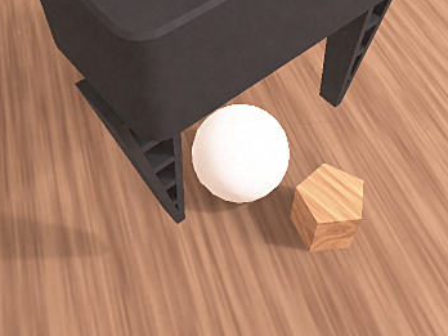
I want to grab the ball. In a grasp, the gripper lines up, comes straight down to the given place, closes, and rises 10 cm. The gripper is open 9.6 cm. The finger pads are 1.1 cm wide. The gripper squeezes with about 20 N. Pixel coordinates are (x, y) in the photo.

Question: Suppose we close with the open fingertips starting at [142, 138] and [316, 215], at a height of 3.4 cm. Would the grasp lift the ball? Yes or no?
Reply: No
